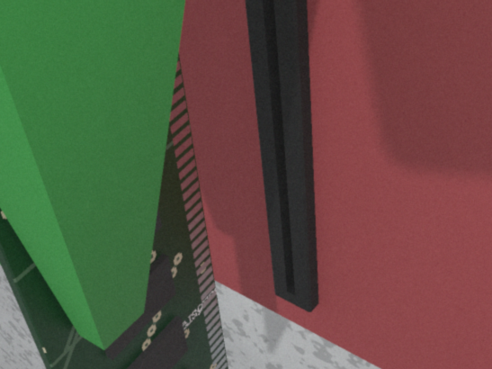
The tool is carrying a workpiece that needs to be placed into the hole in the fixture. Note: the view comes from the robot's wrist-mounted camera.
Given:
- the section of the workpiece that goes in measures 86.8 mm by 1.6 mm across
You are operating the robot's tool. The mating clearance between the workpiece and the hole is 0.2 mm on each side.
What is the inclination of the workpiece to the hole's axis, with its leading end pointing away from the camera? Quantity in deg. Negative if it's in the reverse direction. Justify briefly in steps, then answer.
If it were straight, the workpiece would be seen about 60° from end-on
It's seen about 57° from end-on
Its back end leans 60 - 57 = 3° towards the camera, so its leading end points away from the camera
=> 3

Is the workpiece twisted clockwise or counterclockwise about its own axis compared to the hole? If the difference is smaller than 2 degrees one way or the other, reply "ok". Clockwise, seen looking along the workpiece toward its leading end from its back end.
ok

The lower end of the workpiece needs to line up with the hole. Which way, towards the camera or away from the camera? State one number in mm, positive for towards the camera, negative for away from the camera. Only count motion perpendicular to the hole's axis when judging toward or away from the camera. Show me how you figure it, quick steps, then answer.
Leading end at (197, 193), hole at (277, 119)
Gap along the axis ≈ 20.0 mm
Pushed straight in, it lands at (277, 120)
Its miss has a component of 0.2 px away from the camera
Scale that way ≈ 3.82 px/mm
Offset = 0.2 / 3.82 = 0.1 mm
=> 0.1

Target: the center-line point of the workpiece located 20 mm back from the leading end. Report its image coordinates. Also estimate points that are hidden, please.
(107, 280)

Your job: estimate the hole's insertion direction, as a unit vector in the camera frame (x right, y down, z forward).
[0.56, -0.63, 0.54]

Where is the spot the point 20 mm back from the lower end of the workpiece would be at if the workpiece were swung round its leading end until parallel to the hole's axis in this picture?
(102, 280)

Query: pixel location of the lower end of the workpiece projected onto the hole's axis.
(197, 192)
